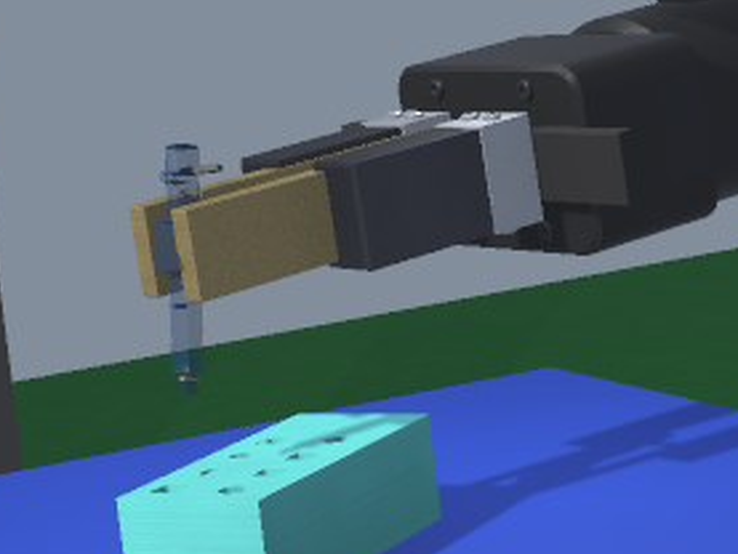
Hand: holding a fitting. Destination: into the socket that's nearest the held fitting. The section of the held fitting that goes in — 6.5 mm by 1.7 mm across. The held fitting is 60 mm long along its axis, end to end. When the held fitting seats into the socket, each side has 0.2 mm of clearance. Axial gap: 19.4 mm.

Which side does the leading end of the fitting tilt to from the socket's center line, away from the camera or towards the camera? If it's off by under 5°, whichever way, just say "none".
Towards
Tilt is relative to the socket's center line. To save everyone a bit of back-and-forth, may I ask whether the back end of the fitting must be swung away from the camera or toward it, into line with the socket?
Toward
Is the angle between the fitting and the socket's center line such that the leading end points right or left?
Left
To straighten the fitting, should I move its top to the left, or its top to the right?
Top to the left
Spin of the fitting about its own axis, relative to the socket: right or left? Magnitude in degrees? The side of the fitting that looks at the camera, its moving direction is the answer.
Hard to tell from this view: somewhere between 21° left and 24° right. I'd look again from closer, or from another side.
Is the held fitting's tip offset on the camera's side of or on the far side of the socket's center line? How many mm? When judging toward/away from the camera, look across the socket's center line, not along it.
Can't tell exactly from this view: probably between 13 mm to the camera's side and 0 mm. I'd look again from closer, or from another side.
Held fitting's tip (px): (188, 395)
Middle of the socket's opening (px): (206, 471)
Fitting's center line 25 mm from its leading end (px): (185, 290)
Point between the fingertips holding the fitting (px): (163, 254)
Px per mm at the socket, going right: 4.2
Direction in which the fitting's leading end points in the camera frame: [0.02, 0.98, -0.20]
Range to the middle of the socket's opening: 64.7 cm
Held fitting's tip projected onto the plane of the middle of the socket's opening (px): (199, 475)
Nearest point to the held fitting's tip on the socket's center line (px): (196, 392)
